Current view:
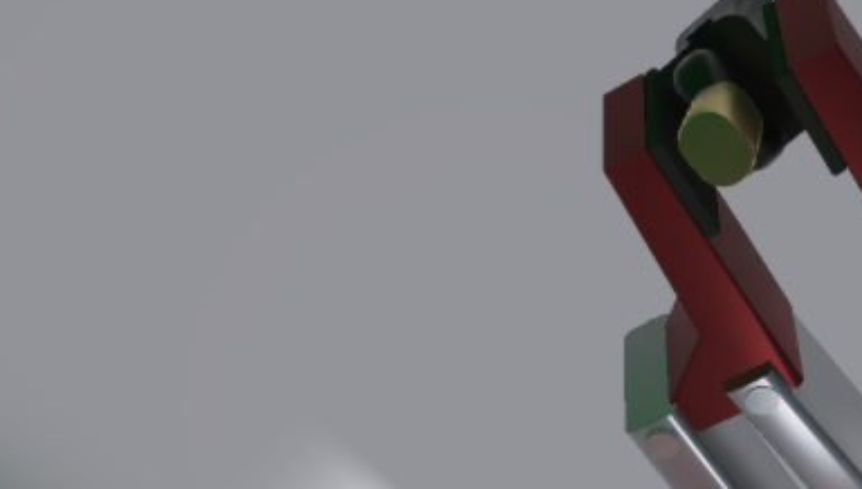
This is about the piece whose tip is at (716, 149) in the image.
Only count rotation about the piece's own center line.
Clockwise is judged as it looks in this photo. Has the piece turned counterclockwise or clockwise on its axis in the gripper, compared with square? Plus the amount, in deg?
Counterclockwise, 12°
